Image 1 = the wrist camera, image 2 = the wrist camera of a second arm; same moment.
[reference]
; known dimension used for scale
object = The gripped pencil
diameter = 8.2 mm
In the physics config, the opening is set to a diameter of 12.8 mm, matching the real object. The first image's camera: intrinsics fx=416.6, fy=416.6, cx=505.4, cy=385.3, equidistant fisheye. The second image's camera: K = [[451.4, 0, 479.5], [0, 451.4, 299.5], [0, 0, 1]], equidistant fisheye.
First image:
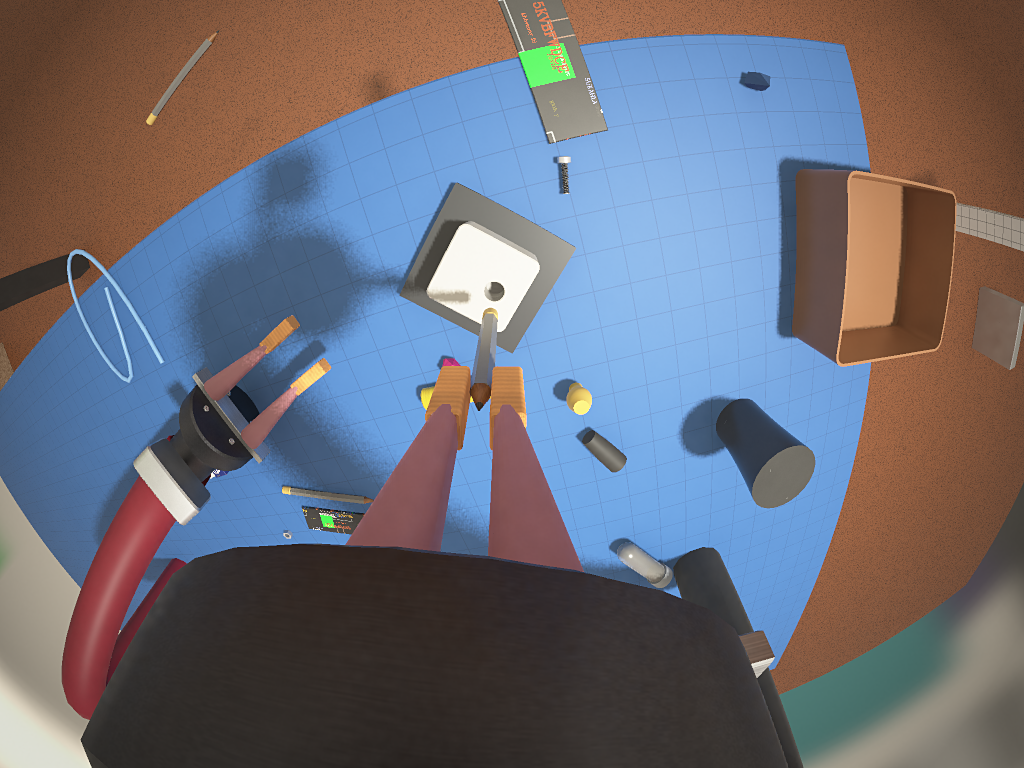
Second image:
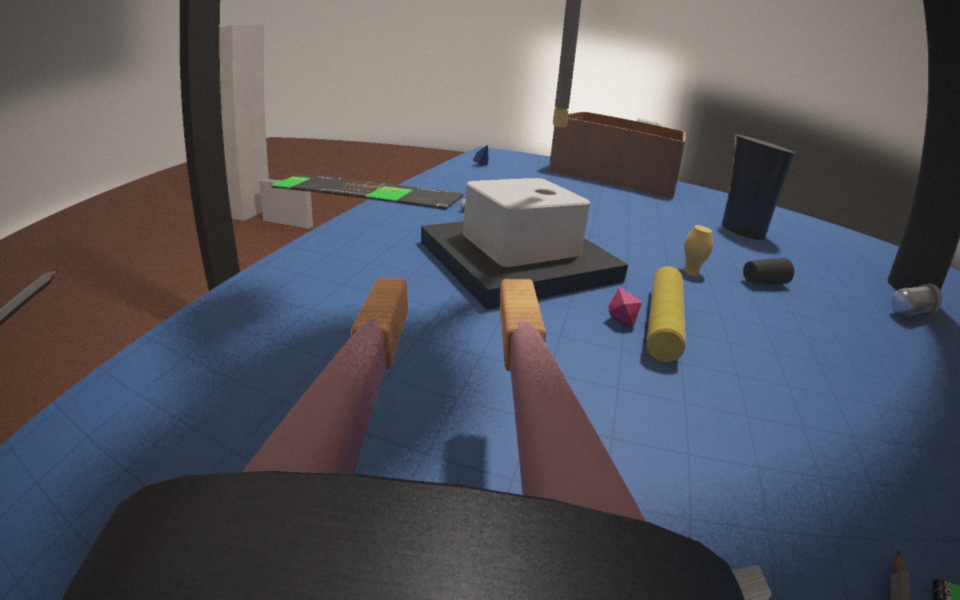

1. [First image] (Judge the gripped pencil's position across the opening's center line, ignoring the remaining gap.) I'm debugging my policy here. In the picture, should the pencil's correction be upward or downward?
Upward
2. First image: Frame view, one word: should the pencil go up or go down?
up
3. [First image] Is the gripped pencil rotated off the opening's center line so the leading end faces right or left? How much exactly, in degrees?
left, 1°
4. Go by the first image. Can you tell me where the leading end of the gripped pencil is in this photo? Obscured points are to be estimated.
(490, 314)
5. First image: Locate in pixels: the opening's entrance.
(494, 291)
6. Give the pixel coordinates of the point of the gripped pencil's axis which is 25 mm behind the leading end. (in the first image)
(488, 328)
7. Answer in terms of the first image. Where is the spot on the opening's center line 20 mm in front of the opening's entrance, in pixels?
(492, 299)
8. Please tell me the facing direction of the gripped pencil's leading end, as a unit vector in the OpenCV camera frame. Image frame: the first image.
[0.00, -0.43, 0.90]
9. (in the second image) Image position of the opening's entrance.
(545, 191)
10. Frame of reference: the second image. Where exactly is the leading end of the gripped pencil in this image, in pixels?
(559, 126)
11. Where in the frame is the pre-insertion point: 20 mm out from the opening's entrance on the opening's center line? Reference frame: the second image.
(549, 158)
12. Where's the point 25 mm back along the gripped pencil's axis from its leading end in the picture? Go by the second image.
(564, 82)
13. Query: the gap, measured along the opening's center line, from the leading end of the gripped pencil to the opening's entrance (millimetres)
39 mm
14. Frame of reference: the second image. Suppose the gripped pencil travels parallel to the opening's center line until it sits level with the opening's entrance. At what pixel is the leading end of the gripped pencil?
(550, 193)
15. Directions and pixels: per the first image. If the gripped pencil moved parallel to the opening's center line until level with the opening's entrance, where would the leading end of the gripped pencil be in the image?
(493, 297)
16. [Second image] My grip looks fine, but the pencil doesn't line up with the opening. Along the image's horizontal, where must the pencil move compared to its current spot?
To the left of it.
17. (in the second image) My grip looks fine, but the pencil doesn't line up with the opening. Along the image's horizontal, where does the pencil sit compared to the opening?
To the right of it.
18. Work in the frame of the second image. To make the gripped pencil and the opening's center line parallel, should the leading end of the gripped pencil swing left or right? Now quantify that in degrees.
0°
